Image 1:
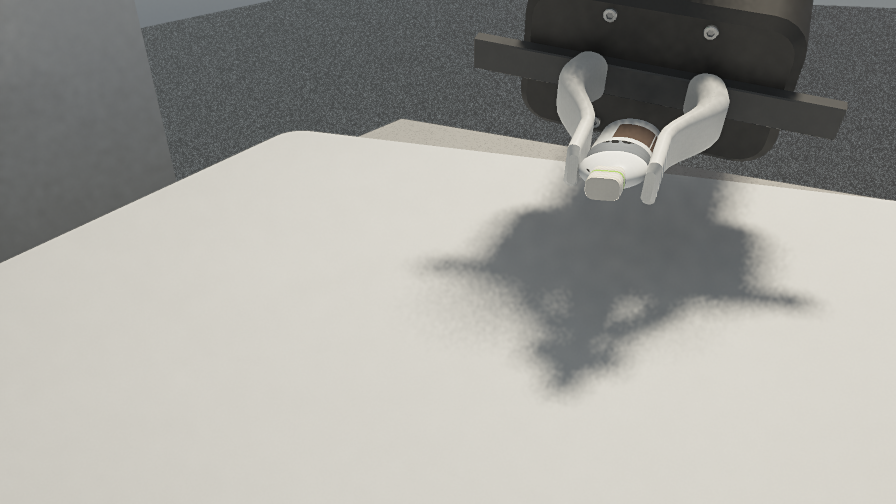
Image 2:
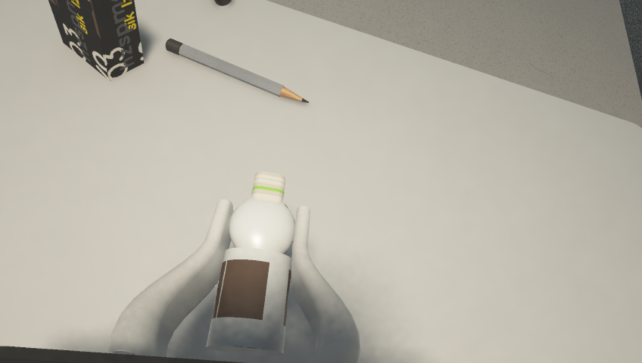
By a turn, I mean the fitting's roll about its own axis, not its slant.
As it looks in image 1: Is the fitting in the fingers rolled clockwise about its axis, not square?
no
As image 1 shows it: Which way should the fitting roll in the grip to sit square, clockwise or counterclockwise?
clockwise
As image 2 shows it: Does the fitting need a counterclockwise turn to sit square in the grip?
yes
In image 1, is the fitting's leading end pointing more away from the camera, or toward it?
toward
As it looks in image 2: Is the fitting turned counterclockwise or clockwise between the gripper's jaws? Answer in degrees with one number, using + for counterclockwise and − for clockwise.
-9
